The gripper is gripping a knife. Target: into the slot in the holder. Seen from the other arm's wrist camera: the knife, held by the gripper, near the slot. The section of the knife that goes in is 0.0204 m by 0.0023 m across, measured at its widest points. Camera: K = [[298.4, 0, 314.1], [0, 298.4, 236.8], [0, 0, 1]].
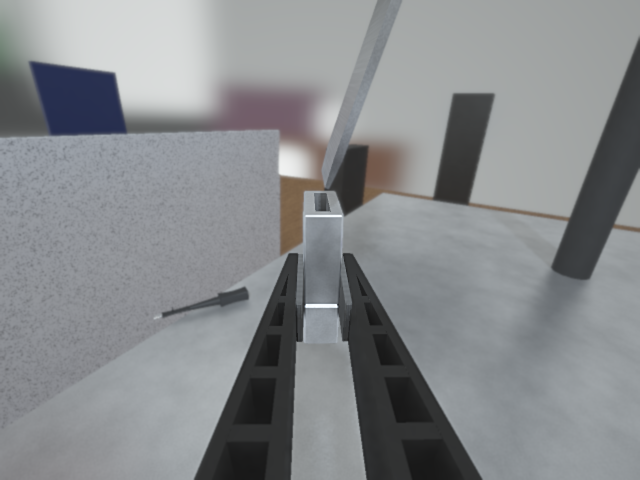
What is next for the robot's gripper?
Swing the knife's tail end 18° to the left and 4° away from the viewer, pivoting on its tip. Shift the knife 0.9 mm to the left and 9.3 mm away from the viewer. Then slide it straight in.

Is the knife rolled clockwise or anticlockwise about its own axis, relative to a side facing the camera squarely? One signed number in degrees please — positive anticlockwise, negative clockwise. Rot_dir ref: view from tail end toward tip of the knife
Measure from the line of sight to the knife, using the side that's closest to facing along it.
9
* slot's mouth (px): [321, 201]
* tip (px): [324, 178]
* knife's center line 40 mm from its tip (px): [380, 22]
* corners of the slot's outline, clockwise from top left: [314, 193], [326, 193], [330, 211], [315, 211]
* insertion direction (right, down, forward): [-0.01, 0.92, 0.38]
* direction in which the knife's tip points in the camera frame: [-0.32, 0.85, 0.43]
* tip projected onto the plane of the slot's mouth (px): [324, 209]
